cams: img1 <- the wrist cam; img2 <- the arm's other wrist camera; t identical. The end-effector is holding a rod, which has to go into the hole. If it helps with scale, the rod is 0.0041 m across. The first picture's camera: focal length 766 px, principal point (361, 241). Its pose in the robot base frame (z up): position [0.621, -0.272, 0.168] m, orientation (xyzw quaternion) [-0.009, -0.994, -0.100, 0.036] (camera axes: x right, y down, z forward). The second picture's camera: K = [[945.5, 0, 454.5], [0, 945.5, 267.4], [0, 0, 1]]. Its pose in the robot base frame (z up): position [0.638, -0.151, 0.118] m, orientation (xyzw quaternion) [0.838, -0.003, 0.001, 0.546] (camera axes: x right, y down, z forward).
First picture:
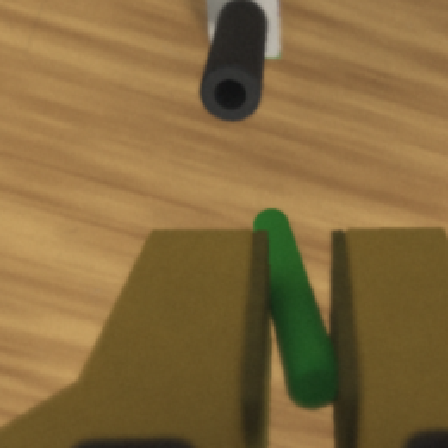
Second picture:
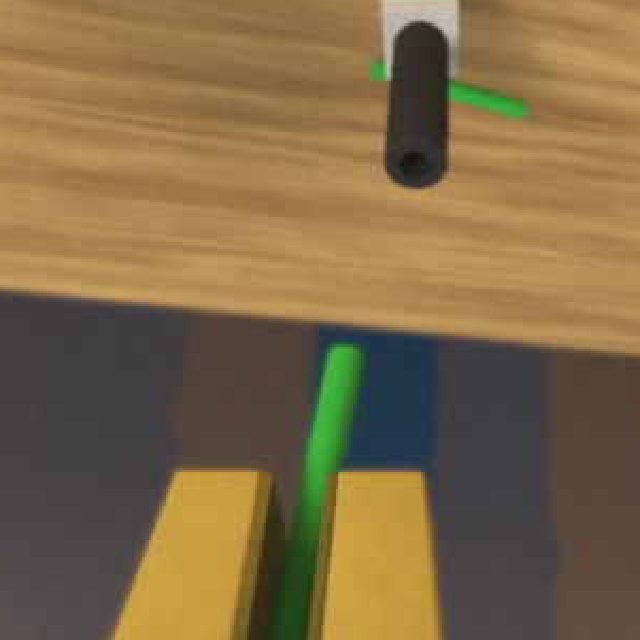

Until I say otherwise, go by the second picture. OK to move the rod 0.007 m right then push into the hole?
Not yet. Tilt the rod's rear end 6° right and 14° towards the camera, pivoting on its leading end. Then make that move, and slide it straight in.
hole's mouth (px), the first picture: (230, 94)
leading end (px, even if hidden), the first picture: (270, 224)
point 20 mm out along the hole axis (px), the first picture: (219, 156)
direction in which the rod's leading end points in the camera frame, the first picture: [-0.20, -0.34, 0.92]
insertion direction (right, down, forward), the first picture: [-0.07, -0.56, 0.83]
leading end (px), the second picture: (347, 350)
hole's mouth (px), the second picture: (415, 165)
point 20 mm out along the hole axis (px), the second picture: (411, 259)
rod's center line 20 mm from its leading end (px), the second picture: (313, 515)
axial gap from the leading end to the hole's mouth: 0.036 m
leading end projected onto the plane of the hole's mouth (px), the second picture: (367, 163)
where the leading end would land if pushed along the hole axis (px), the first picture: (277, 96)
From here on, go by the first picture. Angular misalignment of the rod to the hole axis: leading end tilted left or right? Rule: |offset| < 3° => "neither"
left
